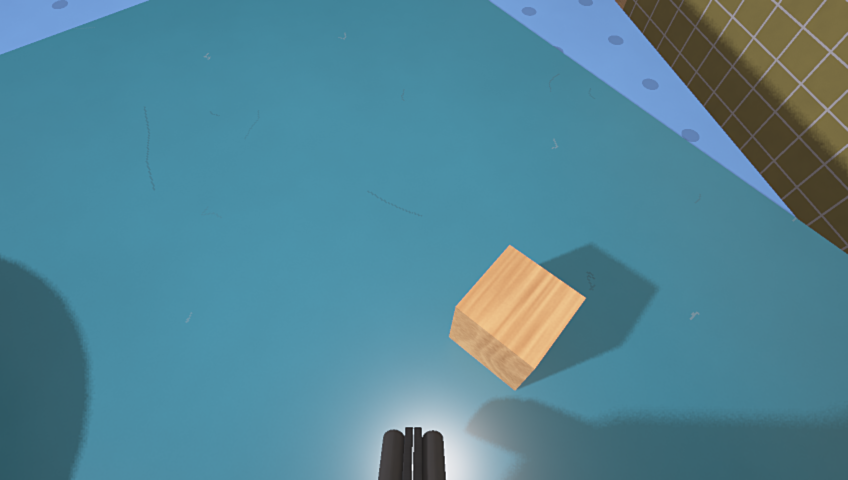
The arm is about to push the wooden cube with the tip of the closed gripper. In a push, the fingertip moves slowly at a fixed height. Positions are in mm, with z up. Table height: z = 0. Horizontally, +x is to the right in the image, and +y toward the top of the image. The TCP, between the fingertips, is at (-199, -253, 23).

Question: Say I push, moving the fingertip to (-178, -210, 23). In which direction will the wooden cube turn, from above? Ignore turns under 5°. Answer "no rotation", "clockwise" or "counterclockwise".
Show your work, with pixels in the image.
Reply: The push goes from (413, 441) to (472, 310).
In the image, it goes mostly up.
The center of mass is at (512, 318). Projected to the push's height, it's at (516, 312).
The push's line passes left of the center of mass.
Pushing up, left of the center of mass, turns it clockwise.
Answer: clockwise

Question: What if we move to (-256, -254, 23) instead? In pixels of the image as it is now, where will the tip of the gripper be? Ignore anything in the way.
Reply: (227, 445)

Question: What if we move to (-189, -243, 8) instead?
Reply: (440, 414)

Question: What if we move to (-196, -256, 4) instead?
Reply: (420, 458)
